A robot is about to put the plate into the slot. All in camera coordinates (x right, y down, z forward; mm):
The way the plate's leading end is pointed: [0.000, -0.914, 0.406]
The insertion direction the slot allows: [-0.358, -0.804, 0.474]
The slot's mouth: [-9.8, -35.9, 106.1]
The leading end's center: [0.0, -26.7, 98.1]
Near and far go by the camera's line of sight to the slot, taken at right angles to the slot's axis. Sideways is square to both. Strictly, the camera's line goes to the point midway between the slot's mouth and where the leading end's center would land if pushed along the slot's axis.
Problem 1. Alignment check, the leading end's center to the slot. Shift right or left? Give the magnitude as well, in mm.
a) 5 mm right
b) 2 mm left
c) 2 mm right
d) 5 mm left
d
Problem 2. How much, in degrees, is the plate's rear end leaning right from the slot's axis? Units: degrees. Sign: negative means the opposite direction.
-22
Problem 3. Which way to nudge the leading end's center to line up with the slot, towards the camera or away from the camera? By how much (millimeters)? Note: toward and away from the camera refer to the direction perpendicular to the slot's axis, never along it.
away, 1 mm
